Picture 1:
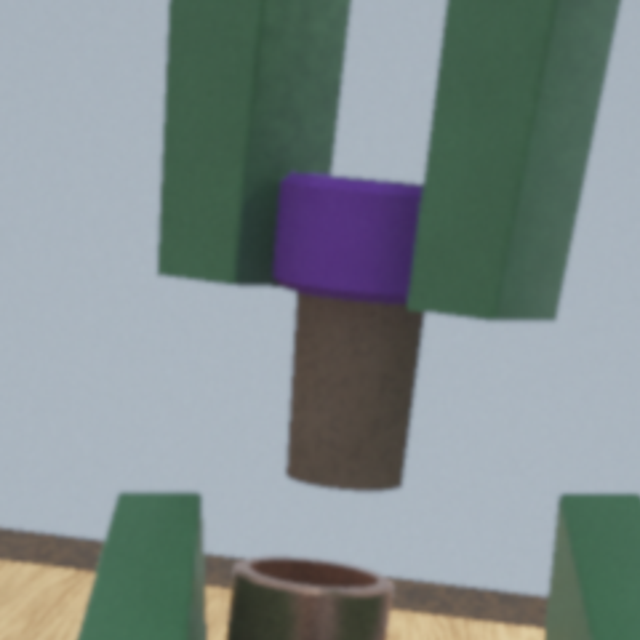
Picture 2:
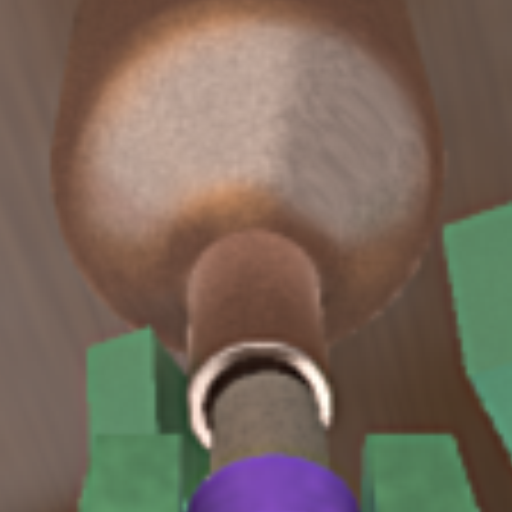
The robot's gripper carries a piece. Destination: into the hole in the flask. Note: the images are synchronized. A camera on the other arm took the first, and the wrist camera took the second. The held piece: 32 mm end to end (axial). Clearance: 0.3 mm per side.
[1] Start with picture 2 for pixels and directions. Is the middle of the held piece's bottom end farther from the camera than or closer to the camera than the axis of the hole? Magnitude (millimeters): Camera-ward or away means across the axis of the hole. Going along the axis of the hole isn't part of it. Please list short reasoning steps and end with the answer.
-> Picture 2: tip at (267, 420), hole at (260, 407)
Picture 1: tip at (344, 479), hole at (314, 573)
Let g be the gap along the axis, d the offset away from picture 2's camera, and s the offset to the right in picture 2
s ≈ 0.8 mm
In picture 2 it looks 1.5 mm out along the axis: 0.5 g + 0.86 d = 1.5
In picture 1 it looks 10.5 mm out along the axis: 0.98 g - 0.19 d - 0.06 s = 10.5
Solving: g = 10.0 mm, d = -4.1 mm
Final answer: Closer, 4.1 mm
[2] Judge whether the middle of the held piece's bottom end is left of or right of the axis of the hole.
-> Right
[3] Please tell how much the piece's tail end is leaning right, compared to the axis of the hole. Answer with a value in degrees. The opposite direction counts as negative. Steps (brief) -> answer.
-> Tip at (267, 420)
10 mm back along its center line: (269, 470)
If it were straight, that would be at (270, 466)
The difference has a component of 1.0 px left
At about 9.07 px/mm, that's 1.0 / 9.07 = 0.1 mm
Its tail end leans asin(0.1 / 10) = 1° that way, so its tip points right
Final answer: -1
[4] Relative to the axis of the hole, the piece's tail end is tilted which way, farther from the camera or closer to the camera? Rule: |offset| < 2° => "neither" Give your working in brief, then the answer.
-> If it were straight, the piece would be seen about 31° from end-on
It's seen about 34° from end-on
Its tail end leans 34 - 31 = 3° farther from the camera, so its tip points closer to the camera
Final answer: Farther
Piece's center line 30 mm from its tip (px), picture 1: (371, 195)
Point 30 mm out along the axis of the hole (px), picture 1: (347, 291)
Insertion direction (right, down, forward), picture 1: [-0.12, 0.97, 0.23]
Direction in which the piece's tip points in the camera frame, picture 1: [-0.09, 0.96, 0.28]
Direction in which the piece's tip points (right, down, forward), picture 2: [0.00, -0.63, 0.78]
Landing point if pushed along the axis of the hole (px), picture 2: (264, 377)
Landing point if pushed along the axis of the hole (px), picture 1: (333, 568)
